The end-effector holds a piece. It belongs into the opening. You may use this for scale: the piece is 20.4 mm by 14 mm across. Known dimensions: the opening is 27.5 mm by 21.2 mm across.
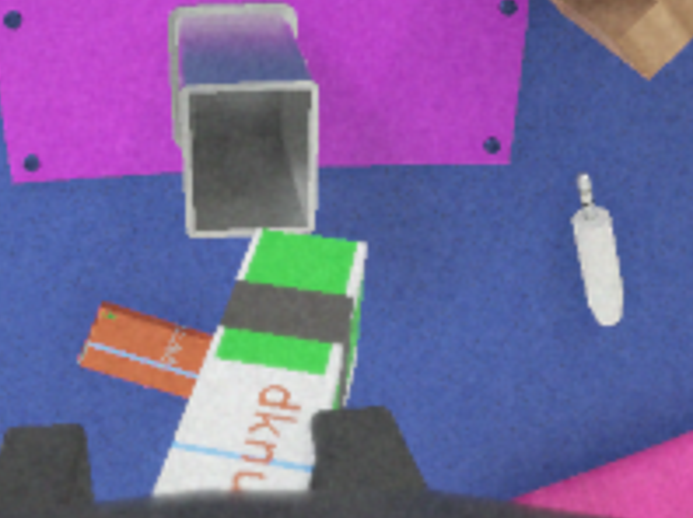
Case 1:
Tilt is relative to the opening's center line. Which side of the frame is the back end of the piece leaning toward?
Left
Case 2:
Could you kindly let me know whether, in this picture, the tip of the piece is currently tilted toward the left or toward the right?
The tip is tilted toward the right.
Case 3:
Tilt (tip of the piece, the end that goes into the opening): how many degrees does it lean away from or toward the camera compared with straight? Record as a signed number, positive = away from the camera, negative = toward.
-4°
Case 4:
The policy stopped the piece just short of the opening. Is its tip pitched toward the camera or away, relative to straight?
Its tip is pitched toward the camera.
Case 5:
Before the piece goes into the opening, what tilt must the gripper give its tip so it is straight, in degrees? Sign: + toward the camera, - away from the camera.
-4°
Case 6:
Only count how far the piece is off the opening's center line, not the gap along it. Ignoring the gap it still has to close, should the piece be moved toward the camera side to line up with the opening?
No
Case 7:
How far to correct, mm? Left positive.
4 mm
